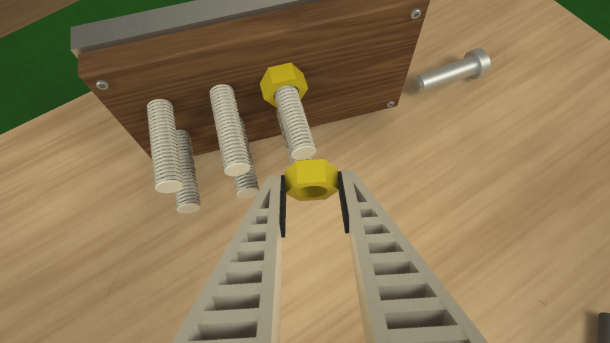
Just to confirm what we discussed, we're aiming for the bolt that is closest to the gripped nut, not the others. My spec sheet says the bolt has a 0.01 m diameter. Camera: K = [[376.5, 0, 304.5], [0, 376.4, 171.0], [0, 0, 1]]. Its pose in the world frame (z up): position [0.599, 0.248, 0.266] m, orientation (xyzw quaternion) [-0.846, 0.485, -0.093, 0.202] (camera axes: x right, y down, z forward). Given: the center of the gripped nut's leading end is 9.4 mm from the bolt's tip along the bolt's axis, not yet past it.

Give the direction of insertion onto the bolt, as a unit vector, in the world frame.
[0.70, 0.72, 0.00]
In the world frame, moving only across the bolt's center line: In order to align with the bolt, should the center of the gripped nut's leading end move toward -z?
Yes
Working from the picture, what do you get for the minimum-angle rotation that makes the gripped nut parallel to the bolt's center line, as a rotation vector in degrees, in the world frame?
[0, 0, 12]
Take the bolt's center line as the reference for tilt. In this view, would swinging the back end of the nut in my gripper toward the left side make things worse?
Yes
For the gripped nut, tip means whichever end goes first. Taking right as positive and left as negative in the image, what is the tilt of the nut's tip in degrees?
12°
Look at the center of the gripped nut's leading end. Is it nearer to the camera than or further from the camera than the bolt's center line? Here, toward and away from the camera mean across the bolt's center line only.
Nearer
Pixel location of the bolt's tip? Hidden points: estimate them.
(304, 153)
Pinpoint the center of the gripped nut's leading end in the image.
(310, 169)
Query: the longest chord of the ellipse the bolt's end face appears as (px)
26 px
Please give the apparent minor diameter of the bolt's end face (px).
12 px
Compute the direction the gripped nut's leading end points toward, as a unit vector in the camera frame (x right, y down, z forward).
[-0.05, -0.90, 0.43]
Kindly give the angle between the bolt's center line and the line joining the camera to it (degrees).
62°
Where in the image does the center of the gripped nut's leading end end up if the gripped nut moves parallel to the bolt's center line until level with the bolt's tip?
(303, 146)
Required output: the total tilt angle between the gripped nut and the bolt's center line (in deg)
12°
